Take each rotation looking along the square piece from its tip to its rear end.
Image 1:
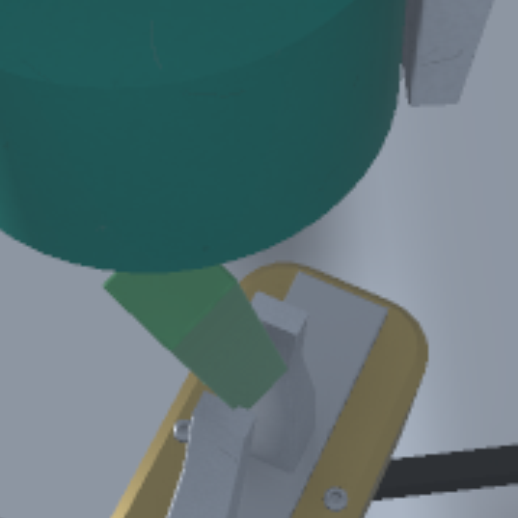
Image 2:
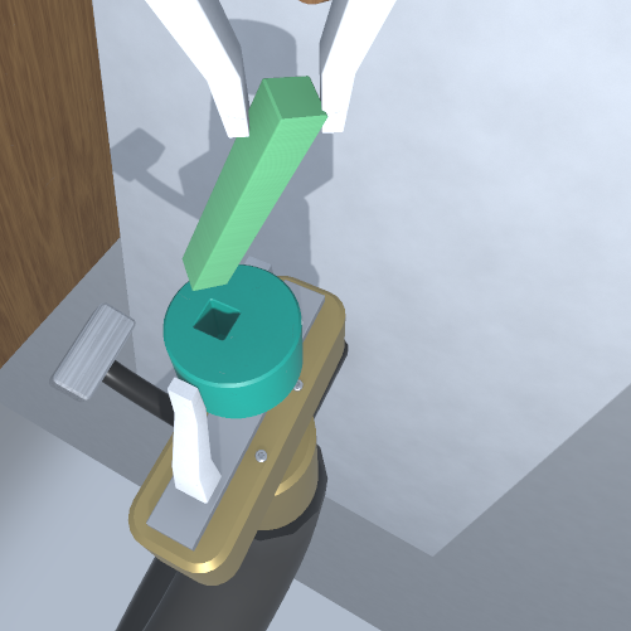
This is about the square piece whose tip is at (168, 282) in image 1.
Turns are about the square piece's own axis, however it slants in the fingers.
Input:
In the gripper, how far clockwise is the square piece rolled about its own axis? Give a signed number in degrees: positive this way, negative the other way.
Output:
20
